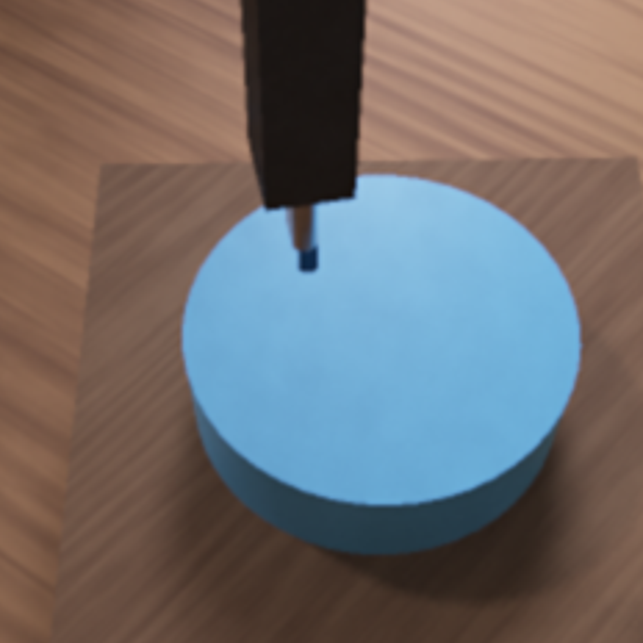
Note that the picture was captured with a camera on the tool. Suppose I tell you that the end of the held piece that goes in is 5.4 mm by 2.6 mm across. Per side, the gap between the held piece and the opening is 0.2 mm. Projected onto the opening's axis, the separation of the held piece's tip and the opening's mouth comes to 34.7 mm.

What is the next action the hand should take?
Tilt the held piece's upper end 5 degrees to the near side, pivoting on its lower end. Twist it 11 degrees clockwise, as seen from its upper end. Move the held piece 0.8 mm right and 24.8 mm to the far side. Then guide it straight in.
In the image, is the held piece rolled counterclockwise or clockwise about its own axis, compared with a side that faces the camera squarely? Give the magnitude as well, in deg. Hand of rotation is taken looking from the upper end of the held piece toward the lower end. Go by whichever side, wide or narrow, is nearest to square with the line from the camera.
11 degrees counterclockwise
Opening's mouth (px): (308, 256)
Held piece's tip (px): (300, 232)
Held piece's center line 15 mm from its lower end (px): (300, 113)
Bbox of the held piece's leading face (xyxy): [285, 213, 316, 252]
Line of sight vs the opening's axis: 39 degrees
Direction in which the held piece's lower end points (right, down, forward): [0.00, 0.52, 0.85]
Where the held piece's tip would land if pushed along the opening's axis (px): (305, 408)
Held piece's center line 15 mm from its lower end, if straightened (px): (297, 123)
